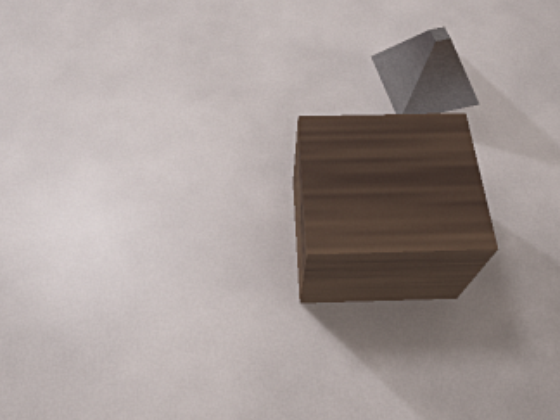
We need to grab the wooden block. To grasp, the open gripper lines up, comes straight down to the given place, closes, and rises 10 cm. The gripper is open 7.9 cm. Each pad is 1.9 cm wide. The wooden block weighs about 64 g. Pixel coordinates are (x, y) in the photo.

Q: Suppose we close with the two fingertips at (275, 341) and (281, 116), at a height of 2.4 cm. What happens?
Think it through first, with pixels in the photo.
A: Way in: clear.
The fingers overlap it by 1.8 cm from their tips.
They meet a corner or a slope.
That's too steep for friction to hold.
Answer: It slips out as the fingers close.
